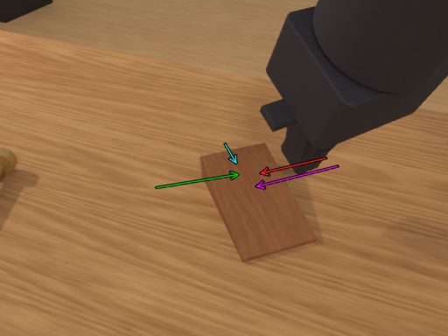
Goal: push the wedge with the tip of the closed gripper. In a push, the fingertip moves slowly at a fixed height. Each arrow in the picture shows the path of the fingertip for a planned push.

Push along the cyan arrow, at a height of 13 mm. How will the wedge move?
It slides along with almost no turn.
